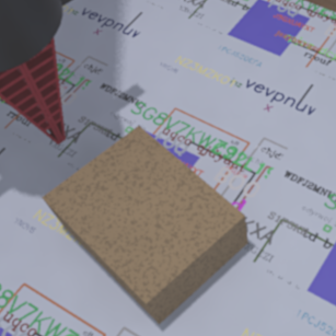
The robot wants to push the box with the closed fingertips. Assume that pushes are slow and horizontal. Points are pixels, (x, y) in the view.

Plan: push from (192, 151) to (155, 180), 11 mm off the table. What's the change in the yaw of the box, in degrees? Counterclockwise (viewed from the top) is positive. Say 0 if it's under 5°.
12
